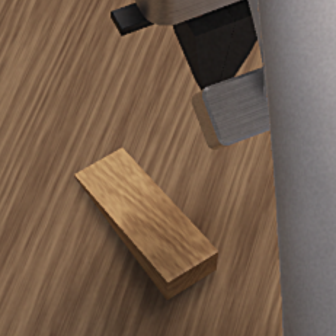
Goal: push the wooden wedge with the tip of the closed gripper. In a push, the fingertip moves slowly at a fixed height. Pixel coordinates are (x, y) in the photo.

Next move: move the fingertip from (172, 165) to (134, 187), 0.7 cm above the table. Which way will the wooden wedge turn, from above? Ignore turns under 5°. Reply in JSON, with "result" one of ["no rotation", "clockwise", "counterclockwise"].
{"result": "counterclockwise"}
